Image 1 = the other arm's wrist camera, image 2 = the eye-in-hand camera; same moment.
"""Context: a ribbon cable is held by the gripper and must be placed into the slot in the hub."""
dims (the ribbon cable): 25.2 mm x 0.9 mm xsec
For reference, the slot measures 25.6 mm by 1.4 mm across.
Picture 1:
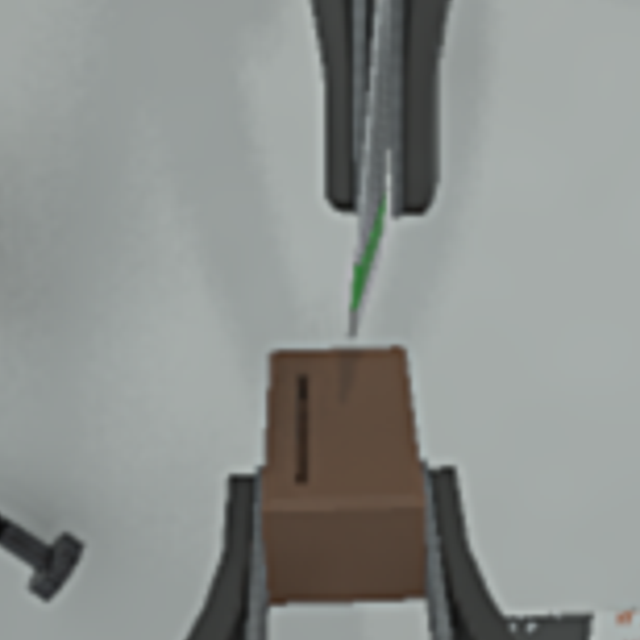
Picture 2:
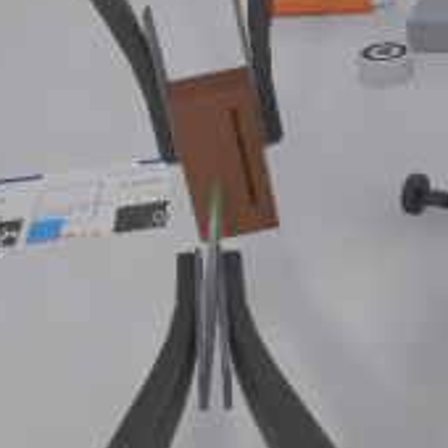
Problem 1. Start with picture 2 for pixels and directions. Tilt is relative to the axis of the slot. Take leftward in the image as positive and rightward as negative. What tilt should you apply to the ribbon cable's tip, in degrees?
5°
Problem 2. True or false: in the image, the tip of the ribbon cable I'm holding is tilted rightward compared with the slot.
True
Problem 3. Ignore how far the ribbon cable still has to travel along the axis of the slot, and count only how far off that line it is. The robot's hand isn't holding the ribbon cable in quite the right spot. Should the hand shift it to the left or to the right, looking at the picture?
It should shift it to the right.
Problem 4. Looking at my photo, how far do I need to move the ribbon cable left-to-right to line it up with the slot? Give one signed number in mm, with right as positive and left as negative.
+7.7 mm
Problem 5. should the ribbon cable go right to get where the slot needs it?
yes
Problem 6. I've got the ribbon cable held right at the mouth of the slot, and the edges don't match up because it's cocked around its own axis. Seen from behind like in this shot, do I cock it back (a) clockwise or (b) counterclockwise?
b
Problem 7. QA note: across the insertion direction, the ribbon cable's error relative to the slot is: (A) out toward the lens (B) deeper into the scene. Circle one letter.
B
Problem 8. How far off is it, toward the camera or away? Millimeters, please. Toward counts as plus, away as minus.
-10.8 mm
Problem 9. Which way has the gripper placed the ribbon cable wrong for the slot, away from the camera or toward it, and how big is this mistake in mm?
Away from the camera, 10.8 mm.
